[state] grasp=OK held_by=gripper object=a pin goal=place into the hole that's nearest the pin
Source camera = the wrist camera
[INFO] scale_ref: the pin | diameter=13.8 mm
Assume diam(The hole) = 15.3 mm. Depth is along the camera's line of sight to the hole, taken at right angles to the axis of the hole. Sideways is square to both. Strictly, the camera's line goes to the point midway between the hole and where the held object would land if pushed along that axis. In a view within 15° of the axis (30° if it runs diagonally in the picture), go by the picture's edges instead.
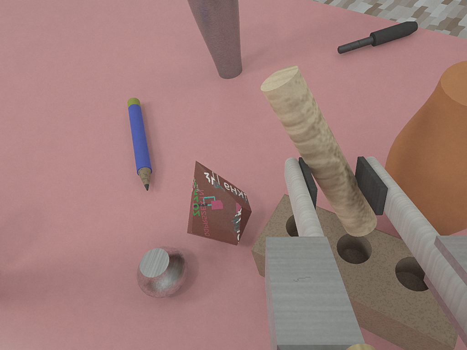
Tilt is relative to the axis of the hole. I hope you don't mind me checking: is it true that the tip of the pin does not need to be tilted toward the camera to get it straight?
Yes
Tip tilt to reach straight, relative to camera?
7.4° away from the camera.
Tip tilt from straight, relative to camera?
7.4° toward the camera.
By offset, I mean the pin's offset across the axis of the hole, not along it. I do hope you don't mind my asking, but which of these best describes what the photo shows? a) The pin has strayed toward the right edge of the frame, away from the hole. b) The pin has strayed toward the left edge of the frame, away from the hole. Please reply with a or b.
a
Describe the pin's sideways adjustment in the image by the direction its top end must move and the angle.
Right, 25.6°
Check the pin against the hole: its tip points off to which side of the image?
Right
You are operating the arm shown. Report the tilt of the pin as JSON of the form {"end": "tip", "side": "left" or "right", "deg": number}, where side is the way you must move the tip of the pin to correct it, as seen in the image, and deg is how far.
{"end": "tip", "side": "left", "deg": 25.6}
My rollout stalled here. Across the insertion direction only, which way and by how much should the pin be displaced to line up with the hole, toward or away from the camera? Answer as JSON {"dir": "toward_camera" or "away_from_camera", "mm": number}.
{"dir": "toward_camera", "mm": 5.3}
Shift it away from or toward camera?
Toward
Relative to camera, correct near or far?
Near
